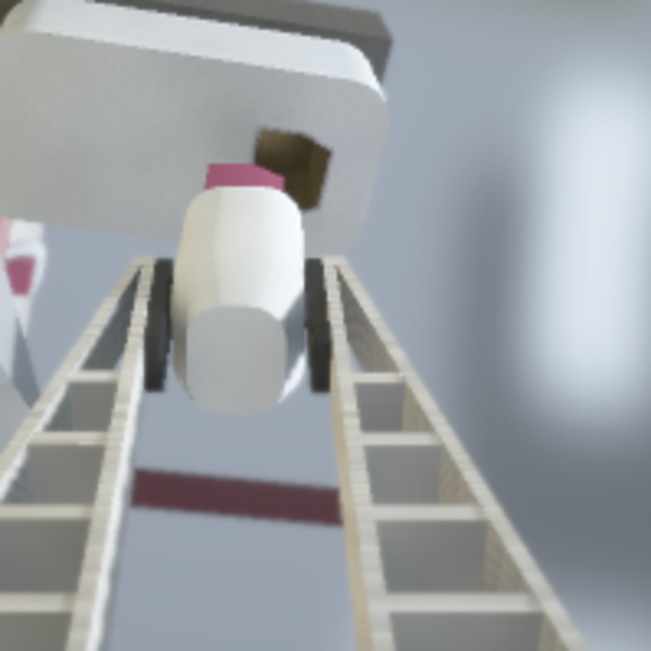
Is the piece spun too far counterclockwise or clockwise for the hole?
Counterclockwise
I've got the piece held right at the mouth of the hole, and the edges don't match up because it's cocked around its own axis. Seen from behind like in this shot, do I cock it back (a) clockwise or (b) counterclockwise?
a
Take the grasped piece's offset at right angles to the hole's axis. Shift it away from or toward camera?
Away
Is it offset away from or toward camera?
Toward
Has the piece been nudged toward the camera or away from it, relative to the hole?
Toward it
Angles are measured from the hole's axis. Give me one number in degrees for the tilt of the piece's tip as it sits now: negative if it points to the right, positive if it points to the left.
-4°
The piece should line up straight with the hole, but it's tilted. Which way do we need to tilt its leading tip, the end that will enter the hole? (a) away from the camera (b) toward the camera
b
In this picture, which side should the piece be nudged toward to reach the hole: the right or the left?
It should be nudged toward the right.
